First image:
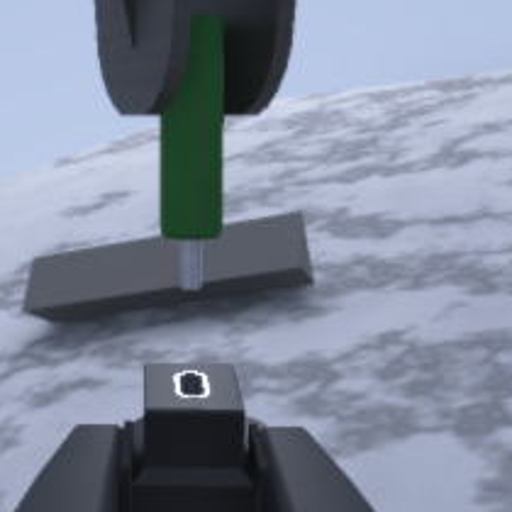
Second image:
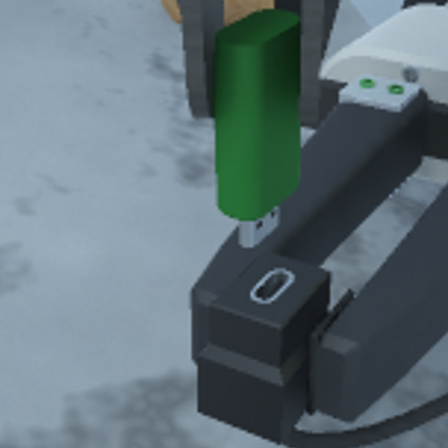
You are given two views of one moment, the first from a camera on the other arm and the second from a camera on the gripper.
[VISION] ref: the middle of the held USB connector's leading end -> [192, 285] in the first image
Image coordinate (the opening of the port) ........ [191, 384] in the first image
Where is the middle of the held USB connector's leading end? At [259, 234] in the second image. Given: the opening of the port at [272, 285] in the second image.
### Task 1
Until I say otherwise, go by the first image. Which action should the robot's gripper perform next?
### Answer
Swing the held USB connector's rear end 5 deg towards the camera, pivoting on its tip. Twist it 5 deg counterclockwise, as seen from its rear end. Move the held USB connector 0.005 m towards the camera. Then push it straight in.
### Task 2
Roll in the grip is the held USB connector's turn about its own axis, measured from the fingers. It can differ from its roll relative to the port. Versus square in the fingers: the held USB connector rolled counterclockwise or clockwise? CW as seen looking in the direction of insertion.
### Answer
Clockwise
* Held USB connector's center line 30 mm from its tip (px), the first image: [192, 48]
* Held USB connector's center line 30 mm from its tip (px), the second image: [259, 51]
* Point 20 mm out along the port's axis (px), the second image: [276, 176]
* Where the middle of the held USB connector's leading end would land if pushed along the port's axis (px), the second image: [257, 301]
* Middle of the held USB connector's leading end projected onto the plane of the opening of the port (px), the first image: [189, 372]
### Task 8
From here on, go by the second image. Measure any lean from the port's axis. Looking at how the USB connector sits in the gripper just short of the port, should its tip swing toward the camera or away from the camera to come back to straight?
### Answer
Its tip should swing 5° toward the camera.
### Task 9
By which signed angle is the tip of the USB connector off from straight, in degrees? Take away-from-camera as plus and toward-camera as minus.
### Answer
+5°
